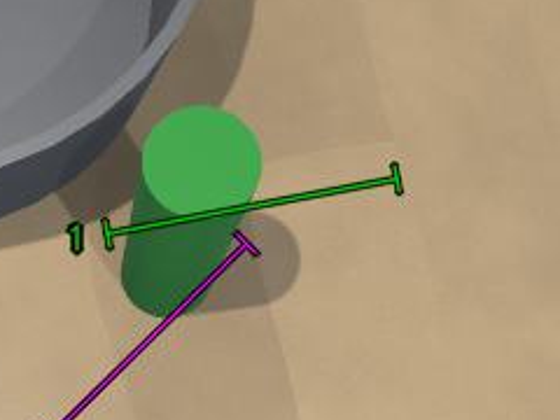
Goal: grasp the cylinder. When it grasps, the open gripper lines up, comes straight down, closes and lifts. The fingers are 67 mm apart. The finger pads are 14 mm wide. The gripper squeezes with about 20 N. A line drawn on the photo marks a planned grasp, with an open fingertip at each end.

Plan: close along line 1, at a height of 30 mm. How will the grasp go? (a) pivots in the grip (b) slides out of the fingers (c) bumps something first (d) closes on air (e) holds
e
